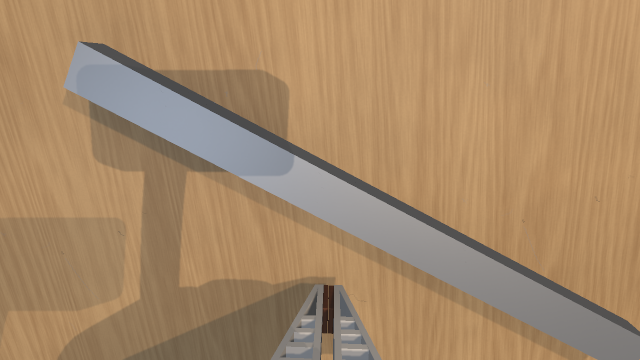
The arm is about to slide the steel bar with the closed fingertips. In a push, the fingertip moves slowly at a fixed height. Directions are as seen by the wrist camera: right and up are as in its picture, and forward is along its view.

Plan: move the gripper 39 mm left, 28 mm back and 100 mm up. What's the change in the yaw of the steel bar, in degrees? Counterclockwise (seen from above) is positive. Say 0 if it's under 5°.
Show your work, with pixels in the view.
The push goes from (328, 296) to (221, 39).
In the view, it goes mostly up.
The center of mass is at (378, 217).
The push's line passes left of the center of mass.
Pushing up, left of the center of mass, turns it clockwise.
Answer: -17
